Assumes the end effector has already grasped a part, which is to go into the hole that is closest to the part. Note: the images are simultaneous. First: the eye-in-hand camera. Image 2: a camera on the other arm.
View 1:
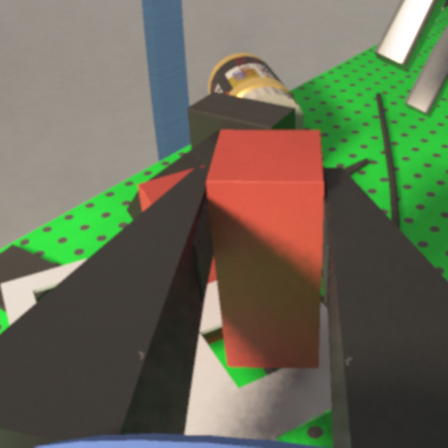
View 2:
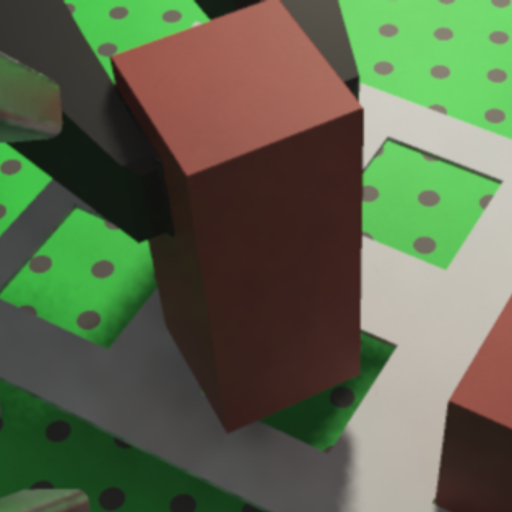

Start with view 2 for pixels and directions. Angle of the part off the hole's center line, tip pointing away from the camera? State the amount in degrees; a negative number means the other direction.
0.0
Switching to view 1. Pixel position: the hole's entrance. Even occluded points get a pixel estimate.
(255, 343)
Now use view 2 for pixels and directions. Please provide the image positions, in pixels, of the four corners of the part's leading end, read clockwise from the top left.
(166, 327), (293, 273), (360, 374), (227, 434)
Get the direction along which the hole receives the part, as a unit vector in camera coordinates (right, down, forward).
[0.01, 0.55, 0.83]
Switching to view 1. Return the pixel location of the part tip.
(274, 336)
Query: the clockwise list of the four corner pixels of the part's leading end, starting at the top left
(235, 306), (316, 307), (318, 368), (227, 367)
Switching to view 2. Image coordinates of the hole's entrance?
(300, 368)
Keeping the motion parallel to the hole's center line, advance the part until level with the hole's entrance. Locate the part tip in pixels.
(263, 371)
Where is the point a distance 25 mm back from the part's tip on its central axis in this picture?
(253, 268)
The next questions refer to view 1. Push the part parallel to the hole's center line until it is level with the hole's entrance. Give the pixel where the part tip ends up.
(275, 349)
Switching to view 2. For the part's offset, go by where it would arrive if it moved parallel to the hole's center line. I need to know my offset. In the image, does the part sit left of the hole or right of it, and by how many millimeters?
Left of it, 7.2 mm
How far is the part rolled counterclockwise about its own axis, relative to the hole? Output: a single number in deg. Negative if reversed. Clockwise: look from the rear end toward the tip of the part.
-32.9
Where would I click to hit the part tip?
(261, 350)
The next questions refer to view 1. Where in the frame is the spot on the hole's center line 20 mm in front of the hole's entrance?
(252, 301)
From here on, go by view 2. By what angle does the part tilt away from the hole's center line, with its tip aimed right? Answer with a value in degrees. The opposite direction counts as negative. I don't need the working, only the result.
0.0
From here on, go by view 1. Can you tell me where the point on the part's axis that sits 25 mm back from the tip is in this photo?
(272, 279)
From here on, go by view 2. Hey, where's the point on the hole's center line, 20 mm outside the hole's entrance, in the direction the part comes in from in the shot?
(296, 307)
